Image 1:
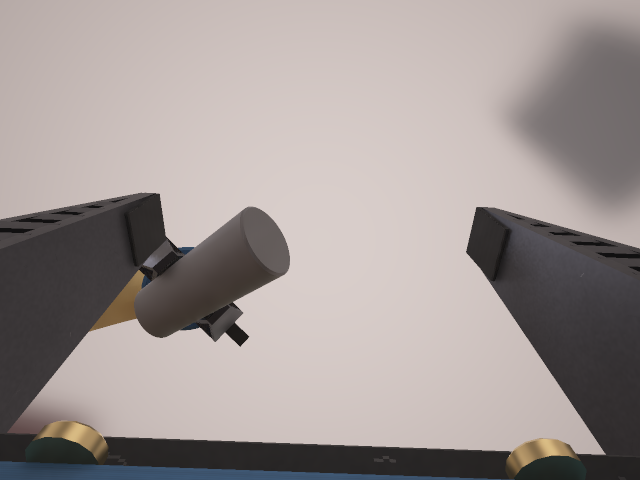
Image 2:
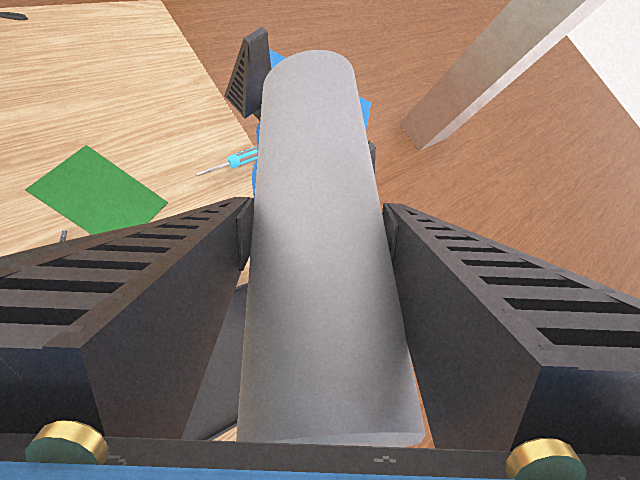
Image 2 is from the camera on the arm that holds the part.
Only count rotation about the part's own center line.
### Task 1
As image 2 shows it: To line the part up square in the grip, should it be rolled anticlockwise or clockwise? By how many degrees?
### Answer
18 degrees clockwise

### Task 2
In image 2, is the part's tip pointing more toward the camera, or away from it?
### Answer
away

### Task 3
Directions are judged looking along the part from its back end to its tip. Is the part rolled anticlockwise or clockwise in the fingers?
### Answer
anticlockwise
